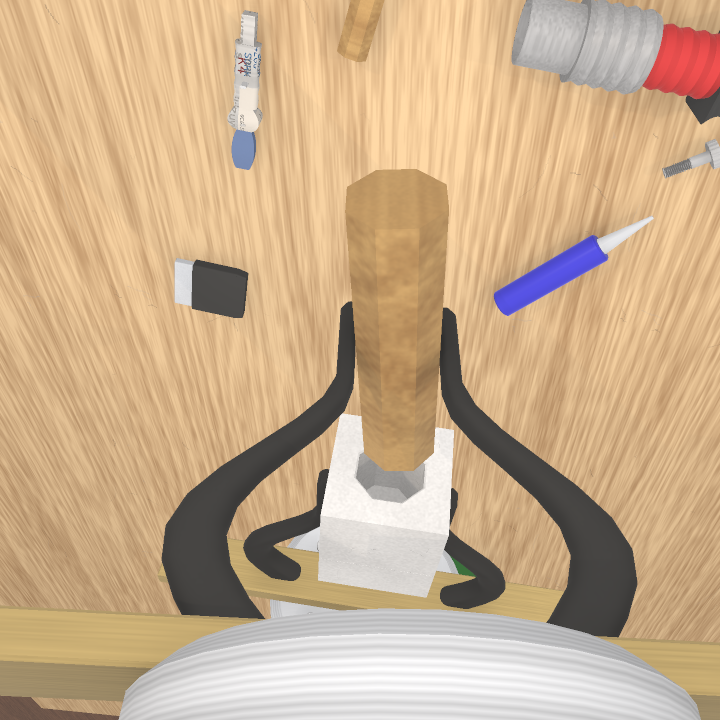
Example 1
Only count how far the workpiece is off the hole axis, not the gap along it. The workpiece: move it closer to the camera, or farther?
Farther
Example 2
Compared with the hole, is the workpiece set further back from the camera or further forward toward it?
Further forward
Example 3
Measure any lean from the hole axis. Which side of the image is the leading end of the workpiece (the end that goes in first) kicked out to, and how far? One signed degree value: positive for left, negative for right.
-6°
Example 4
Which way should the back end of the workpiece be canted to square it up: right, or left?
It should be canted right.
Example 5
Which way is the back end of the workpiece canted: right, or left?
It's canted left.
